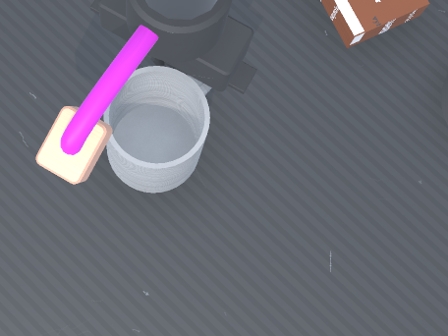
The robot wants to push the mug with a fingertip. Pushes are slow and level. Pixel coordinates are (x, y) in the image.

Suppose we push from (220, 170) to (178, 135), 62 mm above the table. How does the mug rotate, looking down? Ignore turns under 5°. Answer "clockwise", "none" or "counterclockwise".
none
